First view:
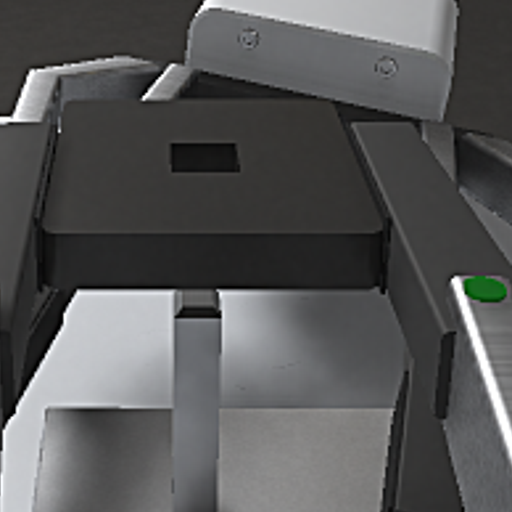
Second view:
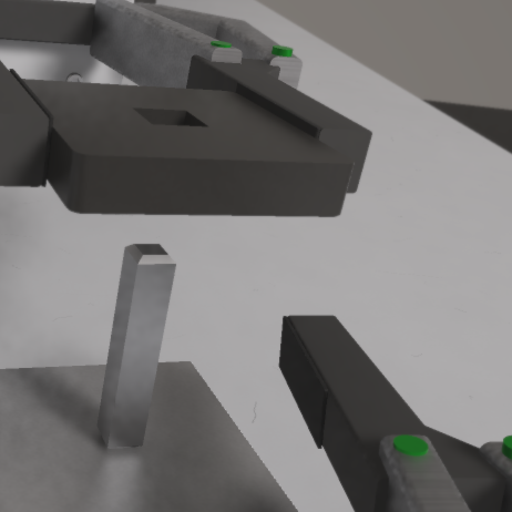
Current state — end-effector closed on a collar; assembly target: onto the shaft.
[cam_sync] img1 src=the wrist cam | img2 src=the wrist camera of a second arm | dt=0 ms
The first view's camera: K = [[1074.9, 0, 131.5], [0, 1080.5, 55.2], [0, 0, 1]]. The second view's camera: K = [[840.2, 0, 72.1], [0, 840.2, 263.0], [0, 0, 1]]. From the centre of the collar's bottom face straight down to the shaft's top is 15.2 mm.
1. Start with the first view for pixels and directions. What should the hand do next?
It's lined up and straight, so push it straight on.
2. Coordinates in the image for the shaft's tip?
[197, 298]
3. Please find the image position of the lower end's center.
[203, 209]
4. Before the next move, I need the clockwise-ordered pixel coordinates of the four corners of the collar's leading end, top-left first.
[66, 146], [328, 146], [381, 292], [42, 291]
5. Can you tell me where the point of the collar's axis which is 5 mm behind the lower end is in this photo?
[203, 179]
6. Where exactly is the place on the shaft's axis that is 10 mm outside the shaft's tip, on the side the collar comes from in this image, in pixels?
[198, 240]
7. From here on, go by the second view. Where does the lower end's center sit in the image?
[161, 167]
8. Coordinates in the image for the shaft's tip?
[151, 249]
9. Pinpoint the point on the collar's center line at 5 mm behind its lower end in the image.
[166, 138]
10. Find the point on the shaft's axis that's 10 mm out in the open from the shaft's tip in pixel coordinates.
[160, 196]
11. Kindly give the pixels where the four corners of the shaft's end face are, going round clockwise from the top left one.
[134, 243], [159, 243], [168, 254], [143, 254]
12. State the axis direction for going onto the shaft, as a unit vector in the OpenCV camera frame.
[-0.12, 0.90, 0.41]
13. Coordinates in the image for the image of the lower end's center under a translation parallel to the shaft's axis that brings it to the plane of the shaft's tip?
[147, 249]
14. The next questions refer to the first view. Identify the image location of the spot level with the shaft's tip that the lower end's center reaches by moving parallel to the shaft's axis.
[201, 297]
